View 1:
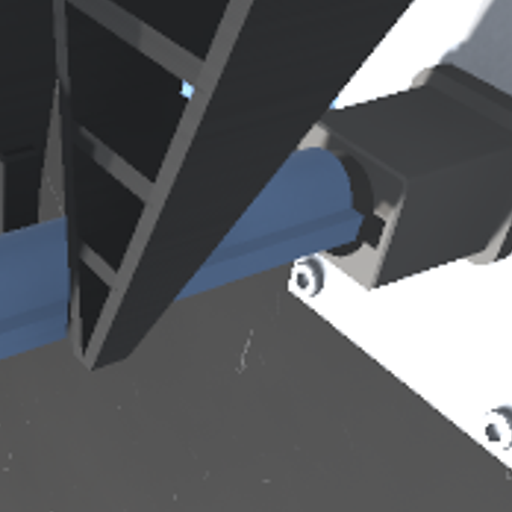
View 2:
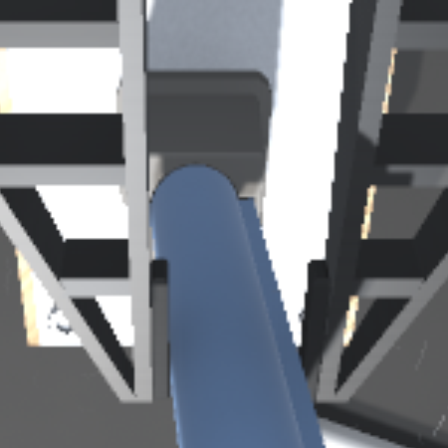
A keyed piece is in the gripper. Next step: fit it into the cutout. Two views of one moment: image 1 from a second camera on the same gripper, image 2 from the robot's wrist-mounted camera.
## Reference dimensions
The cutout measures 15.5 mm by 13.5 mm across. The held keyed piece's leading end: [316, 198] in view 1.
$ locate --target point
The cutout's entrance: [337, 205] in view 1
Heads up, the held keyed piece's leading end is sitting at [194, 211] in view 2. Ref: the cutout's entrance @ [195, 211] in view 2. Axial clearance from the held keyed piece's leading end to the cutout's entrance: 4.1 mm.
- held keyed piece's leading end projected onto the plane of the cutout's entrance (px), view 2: [193, 198]
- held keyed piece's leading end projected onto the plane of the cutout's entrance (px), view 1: [340, 191]
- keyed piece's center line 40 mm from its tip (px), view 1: [69, 274]
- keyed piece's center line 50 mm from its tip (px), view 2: [231, 404]
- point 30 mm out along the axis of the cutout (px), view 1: [151, 263]

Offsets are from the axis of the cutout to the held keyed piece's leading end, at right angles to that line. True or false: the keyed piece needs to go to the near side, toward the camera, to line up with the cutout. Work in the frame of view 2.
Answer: False

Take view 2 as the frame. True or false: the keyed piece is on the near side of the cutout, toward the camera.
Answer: True
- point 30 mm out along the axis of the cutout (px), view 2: [197, 323]

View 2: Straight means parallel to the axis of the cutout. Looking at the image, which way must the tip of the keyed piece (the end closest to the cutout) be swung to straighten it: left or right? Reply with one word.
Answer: right

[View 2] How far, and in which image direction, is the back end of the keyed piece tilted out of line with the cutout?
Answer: 4° to the right

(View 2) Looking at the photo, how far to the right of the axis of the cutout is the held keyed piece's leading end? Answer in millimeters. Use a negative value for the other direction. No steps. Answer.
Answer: 0

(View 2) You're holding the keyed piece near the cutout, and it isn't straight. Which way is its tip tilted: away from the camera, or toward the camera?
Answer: away

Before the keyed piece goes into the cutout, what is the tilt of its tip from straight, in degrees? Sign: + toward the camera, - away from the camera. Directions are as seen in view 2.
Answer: -3°
